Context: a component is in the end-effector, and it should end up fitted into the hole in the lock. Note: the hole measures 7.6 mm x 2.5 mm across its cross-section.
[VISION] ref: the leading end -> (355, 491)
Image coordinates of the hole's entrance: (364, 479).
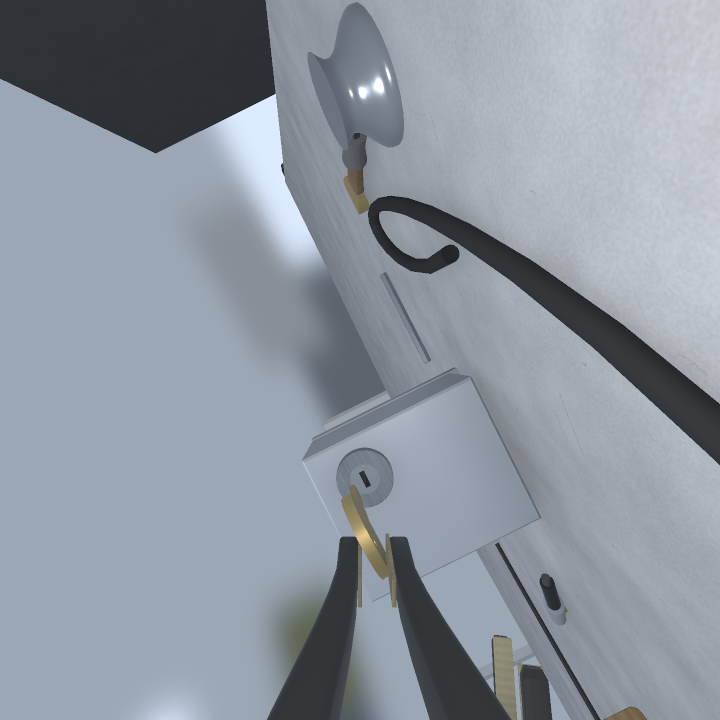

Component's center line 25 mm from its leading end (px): (360, 511)
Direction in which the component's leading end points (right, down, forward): [-0.09, 0.04, 1.00]
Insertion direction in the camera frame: [0.00, 0.00, 1.00]
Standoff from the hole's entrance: 12.1 mm
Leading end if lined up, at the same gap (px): (365, 487)
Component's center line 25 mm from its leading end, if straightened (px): (354, 514)
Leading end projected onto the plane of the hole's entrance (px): (355, 482)
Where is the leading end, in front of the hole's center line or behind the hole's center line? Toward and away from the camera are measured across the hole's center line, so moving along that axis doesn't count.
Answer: Behind
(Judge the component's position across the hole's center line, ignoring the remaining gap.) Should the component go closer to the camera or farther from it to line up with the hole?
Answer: Closer
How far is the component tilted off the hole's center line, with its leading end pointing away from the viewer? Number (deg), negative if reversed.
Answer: 3
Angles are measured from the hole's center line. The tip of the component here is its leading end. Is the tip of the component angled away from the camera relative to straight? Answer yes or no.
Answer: yes
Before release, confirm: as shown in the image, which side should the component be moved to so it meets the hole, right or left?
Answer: Right
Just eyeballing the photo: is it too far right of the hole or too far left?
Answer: It's too far left.
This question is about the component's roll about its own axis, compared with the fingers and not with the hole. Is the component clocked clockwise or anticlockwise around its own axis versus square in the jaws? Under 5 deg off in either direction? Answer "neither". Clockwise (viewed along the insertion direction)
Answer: Anticlockwise
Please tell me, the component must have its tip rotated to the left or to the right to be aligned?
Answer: To the right.
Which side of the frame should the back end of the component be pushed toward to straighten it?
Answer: Left
